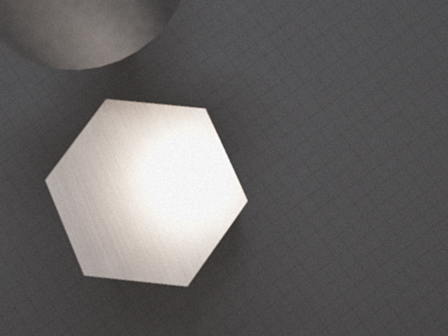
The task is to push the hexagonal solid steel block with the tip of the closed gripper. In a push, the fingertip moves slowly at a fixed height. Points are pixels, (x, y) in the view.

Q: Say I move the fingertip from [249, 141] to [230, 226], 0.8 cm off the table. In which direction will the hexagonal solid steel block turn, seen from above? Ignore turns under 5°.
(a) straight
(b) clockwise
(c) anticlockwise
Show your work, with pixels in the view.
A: In the view, it goes mostly down.
The center of mass is at [151, 188].
The push's line passes right of the center of mass.
Pushing down, right of the center of mass, turns it clockwise.
Answer: b
